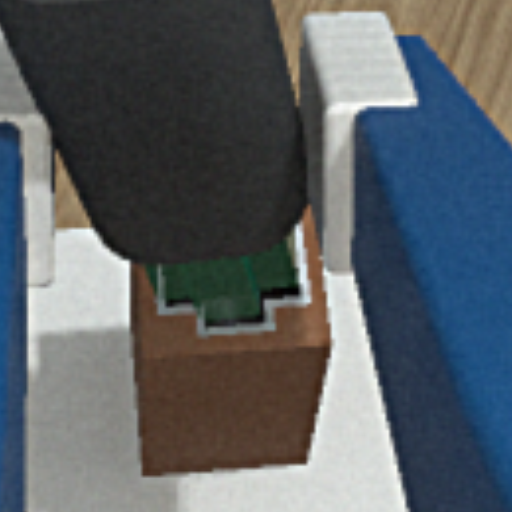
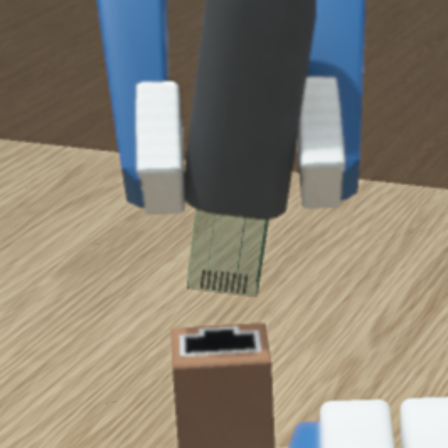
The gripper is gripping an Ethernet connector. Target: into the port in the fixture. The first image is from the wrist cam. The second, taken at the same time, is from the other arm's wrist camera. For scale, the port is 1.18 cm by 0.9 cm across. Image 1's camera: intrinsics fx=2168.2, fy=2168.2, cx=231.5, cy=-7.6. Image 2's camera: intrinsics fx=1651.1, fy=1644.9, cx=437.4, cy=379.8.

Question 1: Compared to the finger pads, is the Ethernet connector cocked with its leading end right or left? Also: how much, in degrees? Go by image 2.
Left, 10°
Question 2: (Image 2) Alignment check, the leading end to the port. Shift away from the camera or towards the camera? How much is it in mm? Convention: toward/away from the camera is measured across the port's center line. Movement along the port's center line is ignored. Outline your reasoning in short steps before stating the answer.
Image 2: leading end at (222, 286), port at (220, 343)
Image 1: leading end at (226, 257), port at (229, 265)
Let g be the gap along the axis, d the offset away from image 2's camera, and s the offset to the right in image 2
s ≈ 0.9 mm
In image 2 it looks 9.5 mm out along the axis: 0.91 g + 0.42 d = 9.5
In image 1 it looks 0.6 mm out along the axis: 0.41 g - 0.9 d - 0.15 s = 0.6
Solving: g = 8.9 mm, d = 3.3 mm
Answer: Towards, 3.3 mm
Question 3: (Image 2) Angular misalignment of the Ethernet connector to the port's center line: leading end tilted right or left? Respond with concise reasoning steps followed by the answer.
Leading end at (222, 286)
30 mm back along its center line: (246, 114)
If it were straight, that would be at (212, 112)
The difference has a component of 33.6 px right
At about 6.34 px/mm, that's 33.6 / 6.34 = 5.3 mm
Its tail end leans asin(5.3 / 30) = 10° that way, so its leading end points left
Answer: Left
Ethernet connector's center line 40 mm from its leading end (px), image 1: (142, 17)
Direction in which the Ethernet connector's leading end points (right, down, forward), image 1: [0.14, 0.50, 0.85]
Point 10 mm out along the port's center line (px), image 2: (216, 288)
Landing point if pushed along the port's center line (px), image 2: (224, 335)
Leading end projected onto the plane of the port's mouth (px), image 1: (222, 300)
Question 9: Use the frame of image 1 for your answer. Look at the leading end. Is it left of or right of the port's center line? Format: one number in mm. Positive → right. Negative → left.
-0.3
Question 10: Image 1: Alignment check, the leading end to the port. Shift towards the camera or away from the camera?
Away
